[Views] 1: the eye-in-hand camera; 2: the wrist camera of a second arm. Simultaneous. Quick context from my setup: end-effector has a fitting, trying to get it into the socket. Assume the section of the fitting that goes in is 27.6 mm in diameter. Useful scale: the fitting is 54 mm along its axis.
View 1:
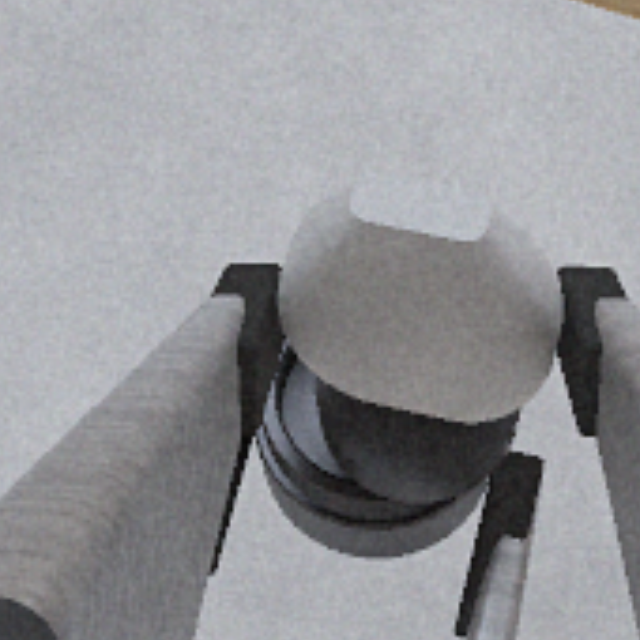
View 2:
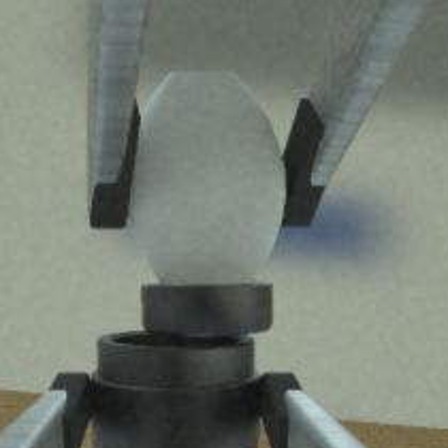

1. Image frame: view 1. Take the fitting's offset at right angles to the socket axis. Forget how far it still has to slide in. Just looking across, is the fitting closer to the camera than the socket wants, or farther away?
closer
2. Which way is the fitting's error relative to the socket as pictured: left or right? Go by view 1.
Right
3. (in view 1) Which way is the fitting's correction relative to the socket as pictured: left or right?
Left
